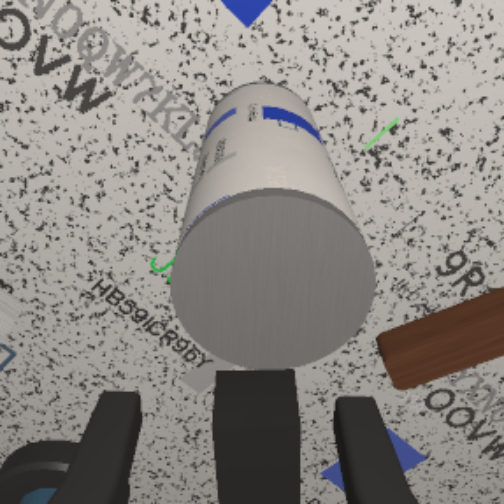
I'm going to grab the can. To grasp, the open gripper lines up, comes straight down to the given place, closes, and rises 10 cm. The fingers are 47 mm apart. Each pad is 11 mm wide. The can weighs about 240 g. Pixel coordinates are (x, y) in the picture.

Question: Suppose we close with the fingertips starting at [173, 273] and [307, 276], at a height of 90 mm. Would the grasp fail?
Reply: Yes.
